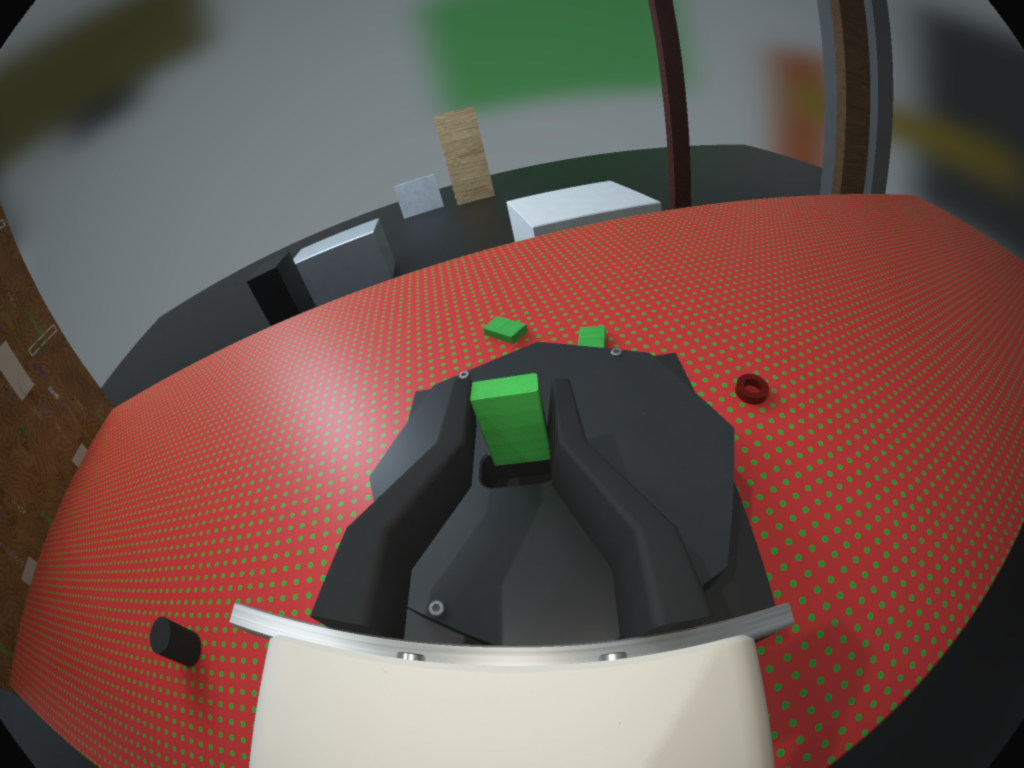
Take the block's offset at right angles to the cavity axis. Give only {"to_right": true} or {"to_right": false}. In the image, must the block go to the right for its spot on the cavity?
{"to_right": false}
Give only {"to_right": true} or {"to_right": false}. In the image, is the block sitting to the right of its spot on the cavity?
{"to_right": true}
